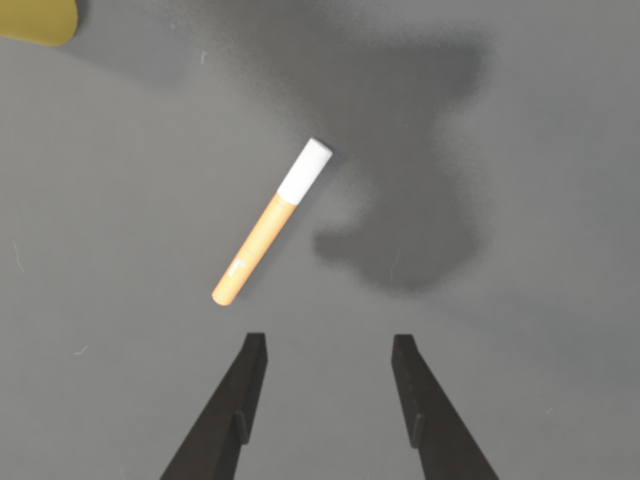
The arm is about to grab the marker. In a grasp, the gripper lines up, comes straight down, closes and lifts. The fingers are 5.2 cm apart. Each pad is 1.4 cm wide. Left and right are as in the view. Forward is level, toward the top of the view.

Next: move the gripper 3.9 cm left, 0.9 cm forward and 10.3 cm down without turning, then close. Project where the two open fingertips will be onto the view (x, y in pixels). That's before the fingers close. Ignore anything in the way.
(239, 229) and (310, 229)

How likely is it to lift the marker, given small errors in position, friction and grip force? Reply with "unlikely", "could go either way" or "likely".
likely

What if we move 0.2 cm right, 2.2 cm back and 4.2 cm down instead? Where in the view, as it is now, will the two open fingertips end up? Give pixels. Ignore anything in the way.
(287, 320) and (377, 321)

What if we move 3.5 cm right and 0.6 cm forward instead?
(351, 338) and (481, 339)

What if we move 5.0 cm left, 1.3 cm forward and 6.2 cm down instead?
(201, 250) and (288, 251)

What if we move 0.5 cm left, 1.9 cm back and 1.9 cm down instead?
(268, 347) and (371, 348)
